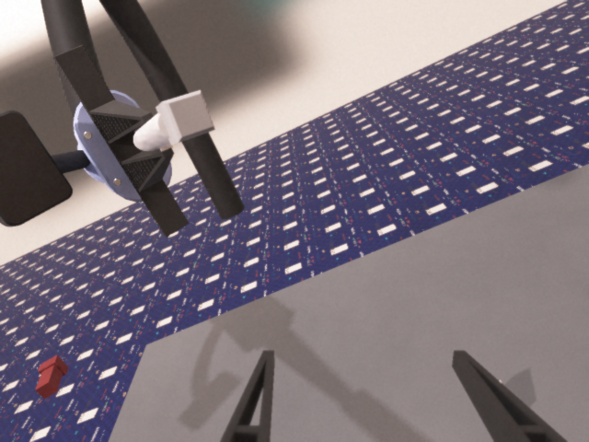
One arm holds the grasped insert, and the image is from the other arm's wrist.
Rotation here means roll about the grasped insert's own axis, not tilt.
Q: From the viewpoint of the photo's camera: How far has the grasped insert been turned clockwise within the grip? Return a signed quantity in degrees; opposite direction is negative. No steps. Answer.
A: 8
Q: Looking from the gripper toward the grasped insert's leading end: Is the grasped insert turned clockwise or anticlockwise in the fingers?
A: Anticlockwise
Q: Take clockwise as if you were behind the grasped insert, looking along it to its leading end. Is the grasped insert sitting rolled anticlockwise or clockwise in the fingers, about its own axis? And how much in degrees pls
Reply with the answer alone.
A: 8° anticlockwise
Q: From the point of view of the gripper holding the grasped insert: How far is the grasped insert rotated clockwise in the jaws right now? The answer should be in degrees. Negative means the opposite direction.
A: -8
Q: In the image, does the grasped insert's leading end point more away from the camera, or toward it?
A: Toward
